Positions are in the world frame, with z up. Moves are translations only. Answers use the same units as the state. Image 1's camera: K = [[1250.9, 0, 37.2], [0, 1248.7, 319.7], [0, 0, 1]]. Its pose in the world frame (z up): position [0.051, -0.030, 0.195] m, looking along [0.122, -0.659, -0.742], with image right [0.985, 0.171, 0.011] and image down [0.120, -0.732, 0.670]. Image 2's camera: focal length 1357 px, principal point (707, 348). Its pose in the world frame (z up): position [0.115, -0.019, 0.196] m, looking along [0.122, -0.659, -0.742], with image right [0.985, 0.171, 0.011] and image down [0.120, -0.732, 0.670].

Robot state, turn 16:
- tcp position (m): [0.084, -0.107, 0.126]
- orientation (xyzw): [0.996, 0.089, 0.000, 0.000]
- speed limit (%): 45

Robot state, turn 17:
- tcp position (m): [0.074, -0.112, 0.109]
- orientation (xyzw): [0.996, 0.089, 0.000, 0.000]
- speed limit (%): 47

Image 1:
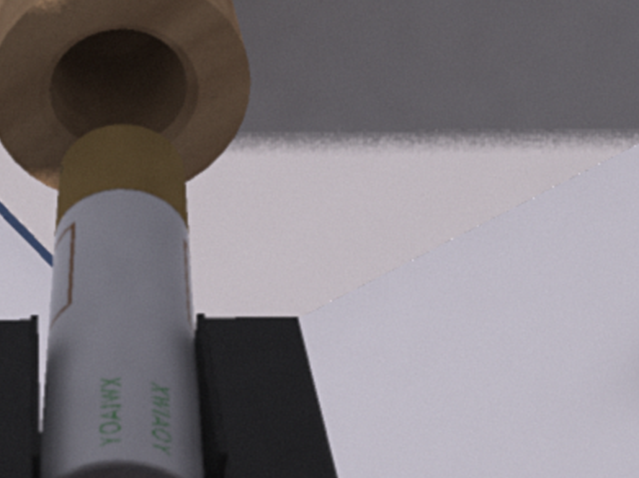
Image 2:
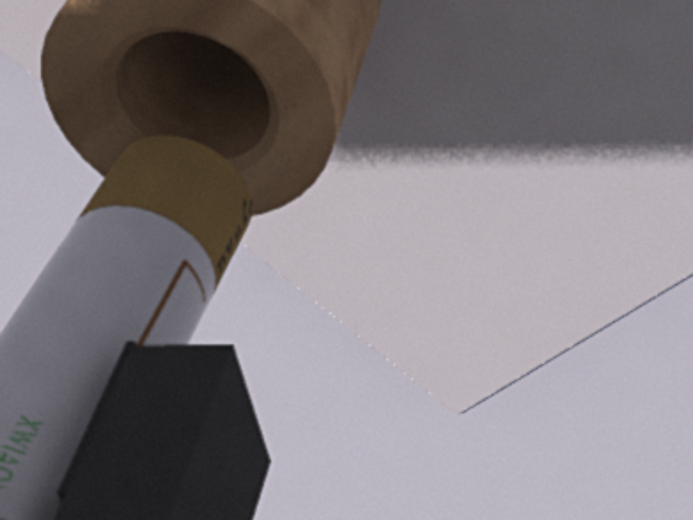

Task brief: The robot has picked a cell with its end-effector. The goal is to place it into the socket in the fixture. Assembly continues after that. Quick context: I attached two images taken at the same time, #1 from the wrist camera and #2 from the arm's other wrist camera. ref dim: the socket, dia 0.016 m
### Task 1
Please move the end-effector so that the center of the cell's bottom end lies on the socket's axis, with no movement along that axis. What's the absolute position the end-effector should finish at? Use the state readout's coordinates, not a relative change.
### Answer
[0.073, -0.106, 0.109]
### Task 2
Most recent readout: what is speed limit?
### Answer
47%
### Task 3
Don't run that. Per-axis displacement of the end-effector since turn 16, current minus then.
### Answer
[-0.010, -0.005, -0.017]
